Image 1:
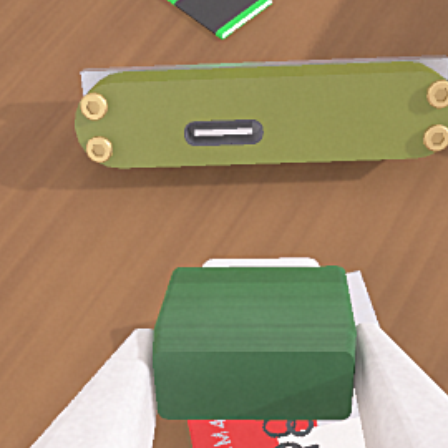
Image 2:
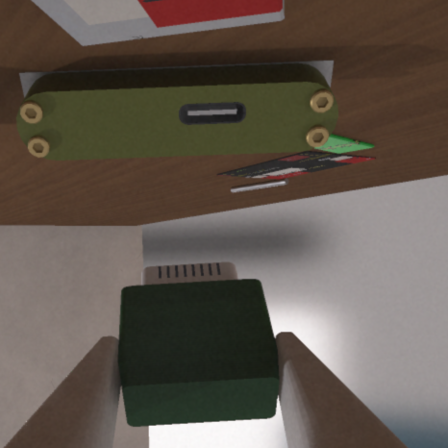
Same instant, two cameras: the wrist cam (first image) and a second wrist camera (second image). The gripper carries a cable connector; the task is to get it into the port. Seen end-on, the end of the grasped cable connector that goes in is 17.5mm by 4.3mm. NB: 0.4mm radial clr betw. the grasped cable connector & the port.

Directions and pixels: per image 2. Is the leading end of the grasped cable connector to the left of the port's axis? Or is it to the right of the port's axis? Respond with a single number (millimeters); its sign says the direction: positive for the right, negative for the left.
-7.3
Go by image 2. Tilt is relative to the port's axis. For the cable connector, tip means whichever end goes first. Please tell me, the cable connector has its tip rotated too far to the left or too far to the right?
Too far to the left.
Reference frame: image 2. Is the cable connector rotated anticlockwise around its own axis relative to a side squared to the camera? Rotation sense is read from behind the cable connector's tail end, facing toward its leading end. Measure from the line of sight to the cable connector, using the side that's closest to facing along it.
No
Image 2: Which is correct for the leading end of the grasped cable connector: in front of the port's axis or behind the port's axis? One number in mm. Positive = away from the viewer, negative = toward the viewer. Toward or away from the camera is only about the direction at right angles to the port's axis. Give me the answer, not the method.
-2.3
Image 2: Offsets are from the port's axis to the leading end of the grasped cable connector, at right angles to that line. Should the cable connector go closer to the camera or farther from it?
Farther
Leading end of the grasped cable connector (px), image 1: (260, 271)
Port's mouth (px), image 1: (223, 132)
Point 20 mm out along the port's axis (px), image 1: (221, 155)
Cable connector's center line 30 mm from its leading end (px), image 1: (253, 381)
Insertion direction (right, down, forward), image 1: [0.01, -0.45, 0.89]
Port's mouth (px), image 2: (212, 113)
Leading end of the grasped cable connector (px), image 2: (188, 272)
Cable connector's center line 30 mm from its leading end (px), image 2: (200, 397)
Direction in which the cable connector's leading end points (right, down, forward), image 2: [-0.04, -0.65, 0.75]
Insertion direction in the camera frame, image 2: [0.00, -0.66, 0.75]
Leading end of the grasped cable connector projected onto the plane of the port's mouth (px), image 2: (186, 107)
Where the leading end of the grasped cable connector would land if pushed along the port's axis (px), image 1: (254, 139)
